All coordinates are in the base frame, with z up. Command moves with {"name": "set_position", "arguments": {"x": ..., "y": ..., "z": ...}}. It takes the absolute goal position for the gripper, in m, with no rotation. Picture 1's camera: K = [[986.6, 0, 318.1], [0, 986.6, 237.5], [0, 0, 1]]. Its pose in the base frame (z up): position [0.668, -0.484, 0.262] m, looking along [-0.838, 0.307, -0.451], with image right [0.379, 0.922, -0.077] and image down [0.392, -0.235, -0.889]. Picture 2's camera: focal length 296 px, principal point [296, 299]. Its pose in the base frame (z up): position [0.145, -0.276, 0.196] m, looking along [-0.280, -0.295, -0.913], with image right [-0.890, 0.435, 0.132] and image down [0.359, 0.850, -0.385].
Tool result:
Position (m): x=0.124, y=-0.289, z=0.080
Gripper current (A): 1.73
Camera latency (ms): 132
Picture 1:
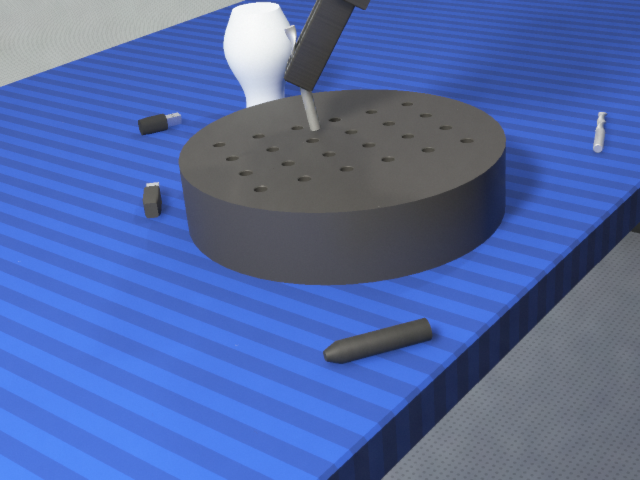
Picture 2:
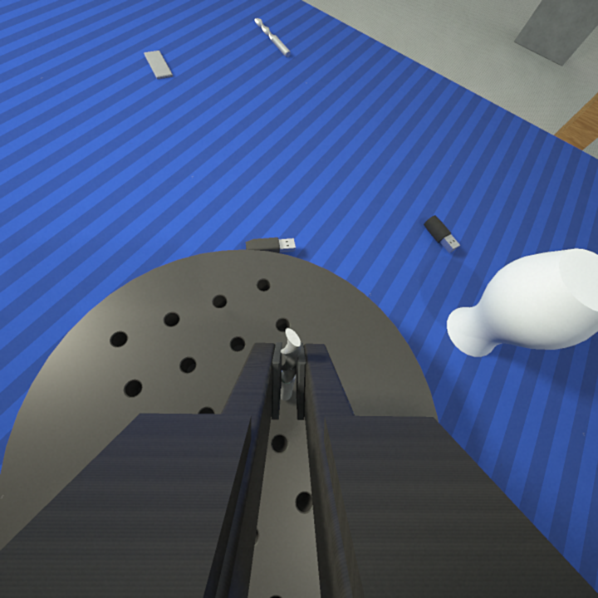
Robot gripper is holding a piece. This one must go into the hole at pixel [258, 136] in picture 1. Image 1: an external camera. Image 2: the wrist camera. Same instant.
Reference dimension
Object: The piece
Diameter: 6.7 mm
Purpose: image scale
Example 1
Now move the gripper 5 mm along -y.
{"name": "set_position", "arguments": {"x": 0.124, "y": -0.294, "z": 0.080}}
